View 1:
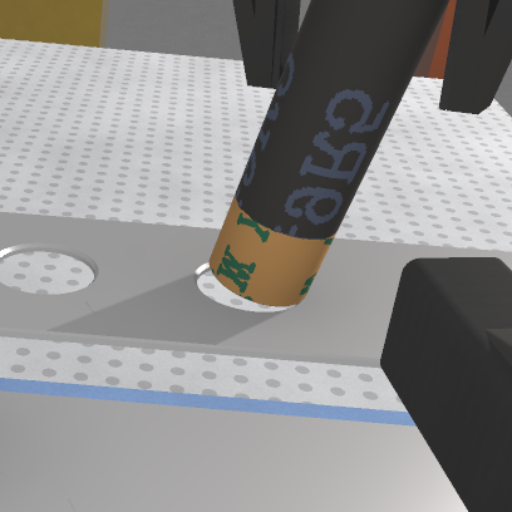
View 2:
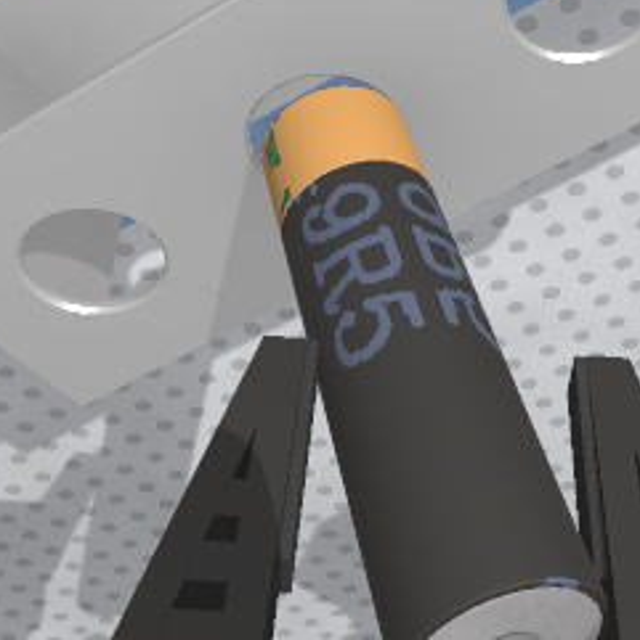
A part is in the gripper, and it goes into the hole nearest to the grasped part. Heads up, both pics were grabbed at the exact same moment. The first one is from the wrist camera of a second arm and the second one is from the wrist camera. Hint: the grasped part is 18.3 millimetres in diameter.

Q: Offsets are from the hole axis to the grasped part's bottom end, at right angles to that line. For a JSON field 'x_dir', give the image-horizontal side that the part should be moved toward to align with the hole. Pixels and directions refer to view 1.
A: left
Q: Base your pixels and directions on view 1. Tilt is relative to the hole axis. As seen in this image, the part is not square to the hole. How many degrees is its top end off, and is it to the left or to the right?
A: 11 degrees, to the right
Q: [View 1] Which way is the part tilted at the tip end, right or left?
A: Left
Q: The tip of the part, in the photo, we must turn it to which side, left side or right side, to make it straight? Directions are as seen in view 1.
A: right
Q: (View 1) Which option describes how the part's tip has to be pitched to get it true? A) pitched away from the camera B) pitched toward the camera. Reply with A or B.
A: B
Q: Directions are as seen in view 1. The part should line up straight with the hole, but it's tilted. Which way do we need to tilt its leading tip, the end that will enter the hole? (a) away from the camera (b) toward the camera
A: b
